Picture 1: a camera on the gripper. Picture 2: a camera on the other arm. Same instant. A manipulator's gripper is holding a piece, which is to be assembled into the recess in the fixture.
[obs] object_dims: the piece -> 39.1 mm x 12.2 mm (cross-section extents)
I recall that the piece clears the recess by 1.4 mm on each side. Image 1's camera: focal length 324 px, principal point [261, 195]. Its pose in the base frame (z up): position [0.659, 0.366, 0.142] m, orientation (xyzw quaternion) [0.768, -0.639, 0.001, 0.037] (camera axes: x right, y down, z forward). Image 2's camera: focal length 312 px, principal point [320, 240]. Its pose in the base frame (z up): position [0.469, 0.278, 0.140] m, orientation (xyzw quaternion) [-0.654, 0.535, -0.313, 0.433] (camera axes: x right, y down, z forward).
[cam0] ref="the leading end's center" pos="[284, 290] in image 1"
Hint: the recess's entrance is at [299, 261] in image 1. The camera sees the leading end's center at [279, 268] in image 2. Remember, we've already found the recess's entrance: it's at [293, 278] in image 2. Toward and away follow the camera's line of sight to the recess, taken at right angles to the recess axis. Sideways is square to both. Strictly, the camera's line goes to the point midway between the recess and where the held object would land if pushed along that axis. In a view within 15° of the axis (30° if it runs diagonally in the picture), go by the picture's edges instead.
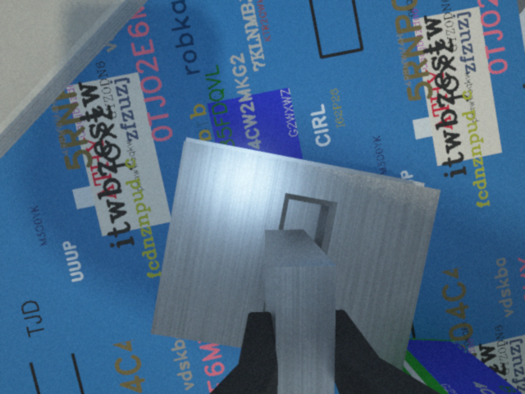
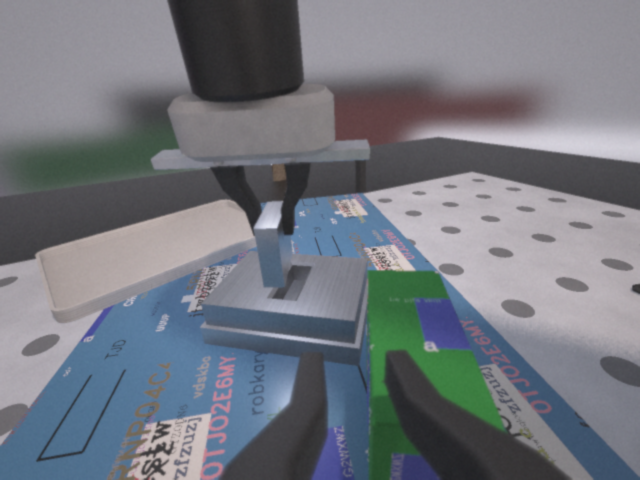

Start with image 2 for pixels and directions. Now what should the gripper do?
Twist the piece 11.1° clockwise, as seen from its back end. Shift the piece 0.79 cm right and 0.47 cm to the far side. Then guide it straight in.
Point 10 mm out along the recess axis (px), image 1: [304, 269]
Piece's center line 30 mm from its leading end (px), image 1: [299, 340]
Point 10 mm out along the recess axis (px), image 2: [291, 265]
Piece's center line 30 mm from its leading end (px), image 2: [273, 225]
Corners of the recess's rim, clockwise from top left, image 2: [292, 262], [312, 263], [294, 298], [270, 296]
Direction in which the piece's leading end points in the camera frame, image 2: [0.06, 0.89, 0.46]
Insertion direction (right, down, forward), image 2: [0.05, 0.90, 0.43]
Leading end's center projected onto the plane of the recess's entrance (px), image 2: [281, 284]
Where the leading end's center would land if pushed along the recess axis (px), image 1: [280, 278]

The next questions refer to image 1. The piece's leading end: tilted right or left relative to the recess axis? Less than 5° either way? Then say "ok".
ok
